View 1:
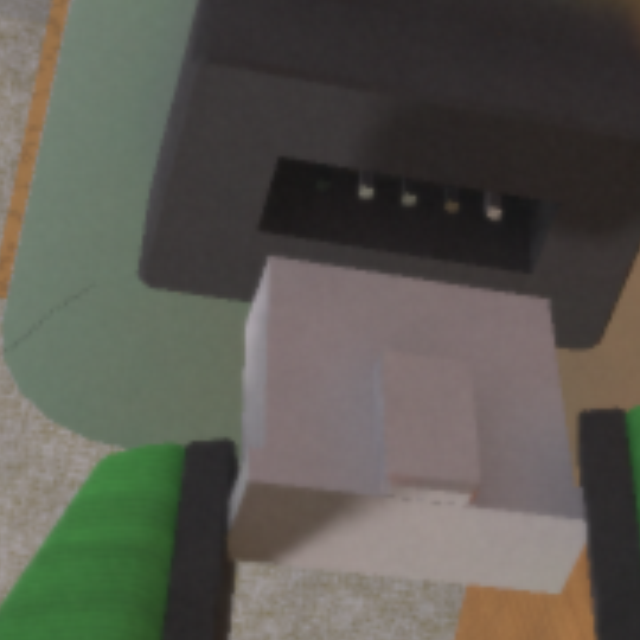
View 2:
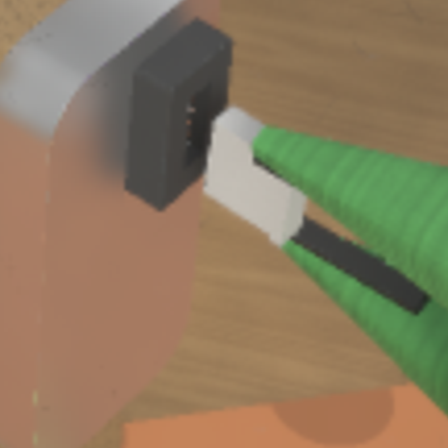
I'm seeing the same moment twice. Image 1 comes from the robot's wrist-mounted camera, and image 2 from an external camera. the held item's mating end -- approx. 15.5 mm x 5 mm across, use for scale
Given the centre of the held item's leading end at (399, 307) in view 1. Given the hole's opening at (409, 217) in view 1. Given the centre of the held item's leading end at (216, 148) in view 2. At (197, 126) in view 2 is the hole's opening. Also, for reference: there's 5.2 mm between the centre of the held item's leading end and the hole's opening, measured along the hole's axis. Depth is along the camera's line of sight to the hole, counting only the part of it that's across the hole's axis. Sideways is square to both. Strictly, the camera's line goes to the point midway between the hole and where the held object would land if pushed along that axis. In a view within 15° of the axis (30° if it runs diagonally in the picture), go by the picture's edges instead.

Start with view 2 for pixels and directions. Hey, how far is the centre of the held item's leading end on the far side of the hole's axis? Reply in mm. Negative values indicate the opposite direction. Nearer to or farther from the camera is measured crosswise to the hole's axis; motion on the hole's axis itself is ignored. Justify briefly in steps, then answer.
View 2: leading end at (216, 148), hole at (197, 126)
View 1: leading end at (399, 307), hole at (409, 217)
Let g be the gap along the axis, d the offset away from view 2's camera, and s the offset downward in view 2
s ≈ 1.4 mm
In view 2 it looks 4.2 mm out along the axis: 0.92 g + 0.38 d = 4.2
In view 1 it looks -0.7 mm across the axis (right is positive): 0.91 d + 0.42 s = -0.7
Solving: g = 5.1 mm, d = -1.4 mm
Final answer: -1.4
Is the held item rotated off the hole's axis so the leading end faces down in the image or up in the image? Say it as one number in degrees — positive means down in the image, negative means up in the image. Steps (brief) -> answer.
Leading end at (216, 148)
10 mm back along its center line: (268, 181)
If it were straight, that would be at (269, 179)
The difference has a component of 1.6 px down in the image
At about 6.42 px/mm, that's 1.6 / 6.42 = 0.2 mm
Its rear end leans asin(0.2 / 10) = 1° that way, so its leading end points up in the image
Final answer: -1
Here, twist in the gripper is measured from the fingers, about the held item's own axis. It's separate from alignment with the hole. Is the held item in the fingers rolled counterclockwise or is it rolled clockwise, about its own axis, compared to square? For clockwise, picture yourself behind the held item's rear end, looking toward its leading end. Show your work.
Across its leading end, its midline runs from (207, 156) to (226, 140)
Square in the fingers, that would run from (207, 159) to (226, 136)
So it's rolled about 20° clockwise
Final answer: Clockwise
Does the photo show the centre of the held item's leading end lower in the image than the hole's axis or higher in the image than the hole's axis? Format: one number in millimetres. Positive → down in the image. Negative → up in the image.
1.4
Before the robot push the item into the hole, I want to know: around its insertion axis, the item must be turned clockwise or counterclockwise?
Counterclockwise
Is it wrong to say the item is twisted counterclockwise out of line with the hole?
Yes
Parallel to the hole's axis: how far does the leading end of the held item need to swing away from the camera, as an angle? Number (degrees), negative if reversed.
1
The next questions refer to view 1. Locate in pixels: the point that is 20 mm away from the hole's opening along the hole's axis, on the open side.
(415, 499)
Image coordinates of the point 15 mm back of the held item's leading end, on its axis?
(410, 532)
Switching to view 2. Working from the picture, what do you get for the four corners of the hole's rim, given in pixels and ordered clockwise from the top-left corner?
(190, 98), (211, 80), (204, 152), (183, 171)
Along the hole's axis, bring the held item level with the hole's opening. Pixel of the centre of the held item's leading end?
(190, 131)
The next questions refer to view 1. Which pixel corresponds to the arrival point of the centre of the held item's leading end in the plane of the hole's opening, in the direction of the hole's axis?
(398, 242)
